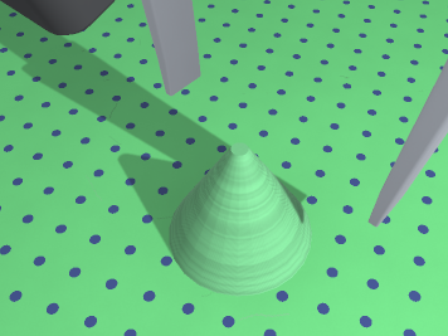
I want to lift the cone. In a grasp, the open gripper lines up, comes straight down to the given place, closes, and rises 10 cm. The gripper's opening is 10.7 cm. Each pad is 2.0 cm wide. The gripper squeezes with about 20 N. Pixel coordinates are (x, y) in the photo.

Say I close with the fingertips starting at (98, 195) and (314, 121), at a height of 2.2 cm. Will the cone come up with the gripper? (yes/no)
no
